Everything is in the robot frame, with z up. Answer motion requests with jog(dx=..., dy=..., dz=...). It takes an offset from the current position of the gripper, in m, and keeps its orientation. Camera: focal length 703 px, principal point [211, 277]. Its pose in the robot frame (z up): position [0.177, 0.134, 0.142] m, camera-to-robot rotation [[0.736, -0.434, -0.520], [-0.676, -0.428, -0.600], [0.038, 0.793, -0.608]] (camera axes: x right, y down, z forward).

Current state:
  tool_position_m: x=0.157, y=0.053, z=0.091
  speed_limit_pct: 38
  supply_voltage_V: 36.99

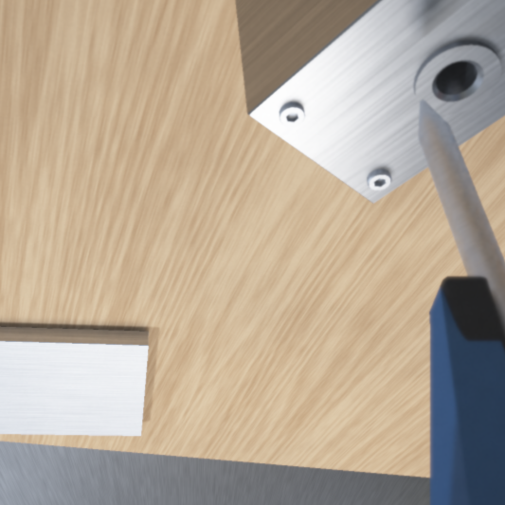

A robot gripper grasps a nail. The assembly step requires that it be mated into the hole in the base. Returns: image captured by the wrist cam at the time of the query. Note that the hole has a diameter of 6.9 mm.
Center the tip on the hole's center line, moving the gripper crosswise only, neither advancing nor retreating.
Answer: jog(dx=0.005, dy=-0.007, dz=0.000)
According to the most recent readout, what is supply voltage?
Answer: 36.99 V
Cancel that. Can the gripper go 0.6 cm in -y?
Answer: jog(dx=0.000, dy=-0.006, dz=0.000)
